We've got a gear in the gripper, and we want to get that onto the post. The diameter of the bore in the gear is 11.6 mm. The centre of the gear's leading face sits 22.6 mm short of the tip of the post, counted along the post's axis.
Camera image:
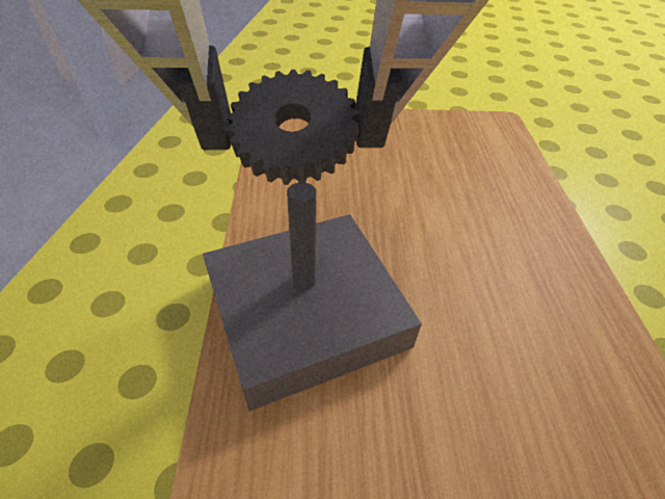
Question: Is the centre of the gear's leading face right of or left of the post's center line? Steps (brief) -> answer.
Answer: Bottom at (294, 132), post at (301, 191)
Gap along the axis ≈ 22.6 mm
Pushed straight on, it lands at (296, 185)
Its miss has a component of 4.8 px left
Scale that way ≈ 2.71 px/mm
Offset = 4.8 / 2.71 = 1.8 mm
So: Left

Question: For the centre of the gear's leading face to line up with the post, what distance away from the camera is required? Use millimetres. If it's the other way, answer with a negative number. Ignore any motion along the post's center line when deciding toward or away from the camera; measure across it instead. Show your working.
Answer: Bottom at (294, 132), post at (301, 191)
Gap along the axis ≈ 22.6 mm
Pushed straight on, it lands at (296, 185)
Its miss has a component of 5.7 px farther from the camera
Scale that way ≈ 1.73 px/mm
Offset = 5.7 / 1.73 = 3.3 mm
So: -3.3

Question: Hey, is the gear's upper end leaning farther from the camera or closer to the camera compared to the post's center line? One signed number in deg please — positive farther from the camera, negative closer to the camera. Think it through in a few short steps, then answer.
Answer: Bottom at (294, 132)
10 mm back along its center line: (291, 110)
If it were straight, that would be at (293, 104)
The difference has a component of 4.7 px closer to the camera
At about 1.64 px/mm, that's 4.7 / 1.64 = 2.9 mm
Its upper end leans asin(2.9 / 10) = 17° that way, so its bottom points farther from the camera
So: -17

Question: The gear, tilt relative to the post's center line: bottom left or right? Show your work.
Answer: Bottom at (294, 132)
10 mm back along its center line: (291, 110)
If it were straight, that would be at (293, 104)
The difference has a component of 2.3 px left
At about 3.21 px/mm, that's 2.3 / 3.21 = 0.7 mm
Its upper end leans asin(0.7 / 10) = 4° that way, so its bottom points right
So: Right
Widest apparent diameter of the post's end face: 30 px
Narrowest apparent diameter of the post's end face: 19 px
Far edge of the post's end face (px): (301, 182)
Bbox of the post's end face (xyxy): [286, 182, 316, 201]
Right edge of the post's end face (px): (316, 191)
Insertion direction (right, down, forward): [-0.04, 0.67, 0.74]
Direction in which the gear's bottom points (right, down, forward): [0.01, 0.42, 0.91]
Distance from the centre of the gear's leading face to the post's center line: 3.8 mm
